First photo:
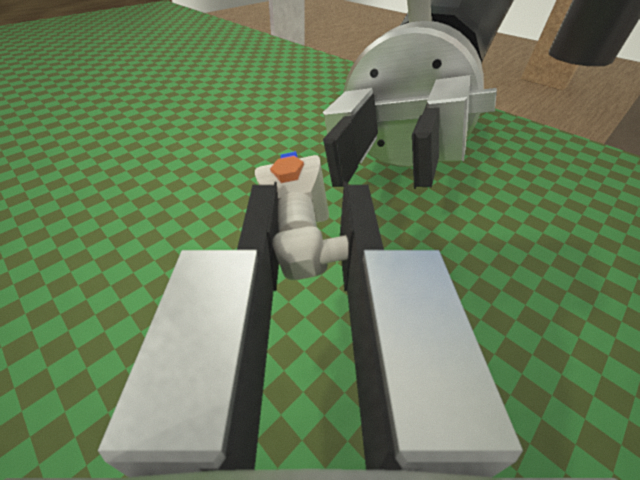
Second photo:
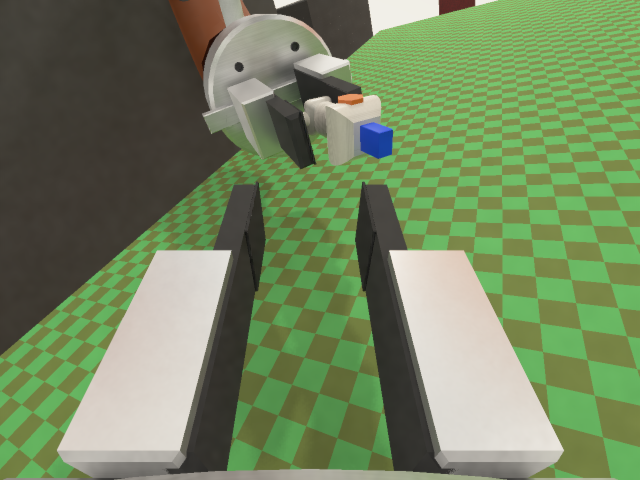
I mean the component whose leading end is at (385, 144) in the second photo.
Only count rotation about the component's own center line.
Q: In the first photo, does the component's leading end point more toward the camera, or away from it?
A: Away

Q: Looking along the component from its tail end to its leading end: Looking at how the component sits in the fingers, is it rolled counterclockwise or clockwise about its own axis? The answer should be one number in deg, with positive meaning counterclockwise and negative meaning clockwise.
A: 10
